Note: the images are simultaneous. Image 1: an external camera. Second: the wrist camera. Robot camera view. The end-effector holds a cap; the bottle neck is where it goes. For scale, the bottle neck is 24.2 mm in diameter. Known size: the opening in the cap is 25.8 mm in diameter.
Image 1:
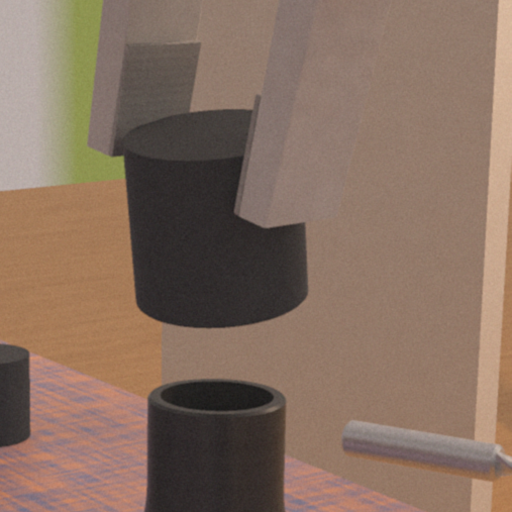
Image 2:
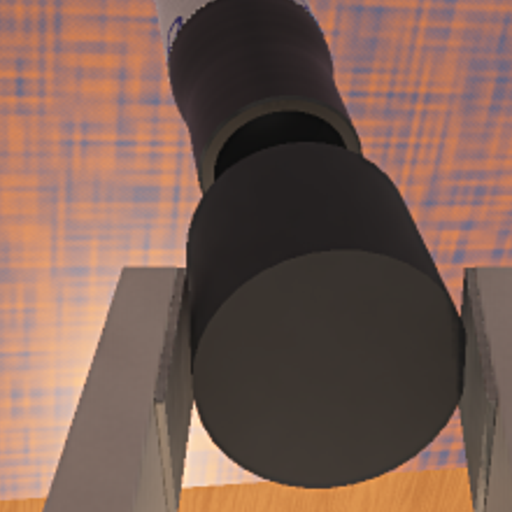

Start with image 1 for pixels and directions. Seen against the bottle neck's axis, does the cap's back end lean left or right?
left
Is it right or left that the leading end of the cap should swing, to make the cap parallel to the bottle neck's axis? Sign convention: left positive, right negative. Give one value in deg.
4.3
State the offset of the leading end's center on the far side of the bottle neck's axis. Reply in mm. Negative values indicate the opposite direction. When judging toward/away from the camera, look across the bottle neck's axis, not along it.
-1
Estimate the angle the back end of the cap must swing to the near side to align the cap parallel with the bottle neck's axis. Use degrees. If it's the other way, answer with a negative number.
-9.4
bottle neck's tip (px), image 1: (216, 395)
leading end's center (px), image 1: (221, 295)
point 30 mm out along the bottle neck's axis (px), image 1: (219, 226)
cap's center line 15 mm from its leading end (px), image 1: (216, 213)
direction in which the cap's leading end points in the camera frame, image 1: [0.11, 0.92, 0.38]
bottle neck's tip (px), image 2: (282, 169)
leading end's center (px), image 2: (300, 246)
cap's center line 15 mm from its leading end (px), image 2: (315, 305)
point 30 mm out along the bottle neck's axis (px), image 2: (324, 305)
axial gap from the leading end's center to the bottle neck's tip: 18 mm
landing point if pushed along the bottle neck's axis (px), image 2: (277, 170)
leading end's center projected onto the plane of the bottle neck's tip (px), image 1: (219, 396)
